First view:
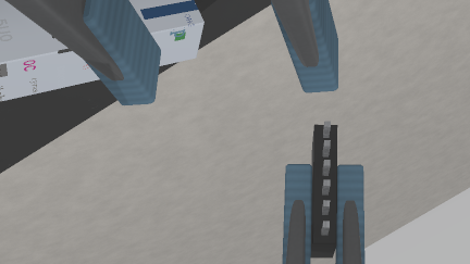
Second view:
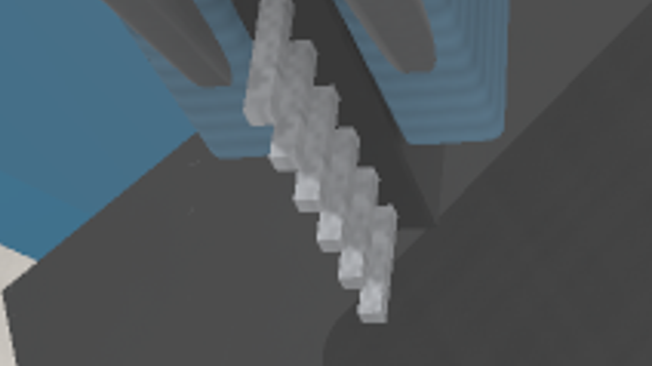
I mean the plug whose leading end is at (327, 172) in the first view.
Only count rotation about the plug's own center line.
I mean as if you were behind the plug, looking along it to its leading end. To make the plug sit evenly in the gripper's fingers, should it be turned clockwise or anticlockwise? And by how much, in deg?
0 deg
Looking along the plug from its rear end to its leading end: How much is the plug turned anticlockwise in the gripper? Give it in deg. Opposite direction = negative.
0
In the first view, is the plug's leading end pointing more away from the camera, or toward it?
toward
